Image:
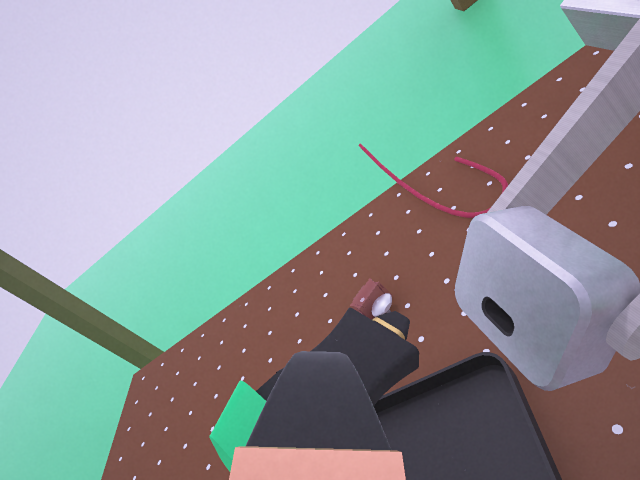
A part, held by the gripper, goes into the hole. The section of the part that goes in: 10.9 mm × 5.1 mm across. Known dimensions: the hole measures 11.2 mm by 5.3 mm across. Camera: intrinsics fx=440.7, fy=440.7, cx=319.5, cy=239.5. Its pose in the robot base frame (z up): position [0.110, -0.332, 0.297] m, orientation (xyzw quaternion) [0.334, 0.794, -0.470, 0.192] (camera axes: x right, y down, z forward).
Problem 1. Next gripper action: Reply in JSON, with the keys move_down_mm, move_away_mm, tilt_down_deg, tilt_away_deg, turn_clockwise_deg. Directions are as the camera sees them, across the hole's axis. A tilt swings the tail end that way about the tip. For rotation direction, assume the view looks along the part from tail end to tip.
{"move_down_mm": 6.4, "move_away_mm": -17.8, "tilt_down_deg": -25, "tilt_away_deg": 10, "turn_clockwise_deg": 0}

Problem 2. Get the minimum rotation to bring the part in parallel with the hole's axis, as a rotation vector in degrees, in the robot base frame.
[14, -14, -18]

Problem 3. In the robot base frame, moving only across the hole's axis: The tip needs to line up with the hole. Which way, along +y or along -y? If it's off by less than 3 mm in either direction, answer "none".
+y

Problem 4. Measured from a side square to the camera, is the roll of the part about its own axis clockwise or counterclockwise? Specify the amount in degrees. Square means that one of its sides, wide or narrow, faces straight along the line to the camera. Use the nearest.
counterclockwise, 28 deg

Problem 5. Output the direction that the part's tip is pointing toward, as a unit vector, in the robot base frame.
[-0.85, -0.38, -0.37]
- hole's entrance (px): (497, 316)
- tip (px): (401, 317)
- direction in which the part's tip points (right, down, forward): [0.69, -0.50, 0.52]
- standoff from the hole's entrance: 18.1 mm
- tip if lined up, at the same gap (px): (438, 332)
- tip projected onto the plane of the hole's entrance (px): (453, 303)
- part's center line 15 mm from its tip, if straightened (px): (354, 329)
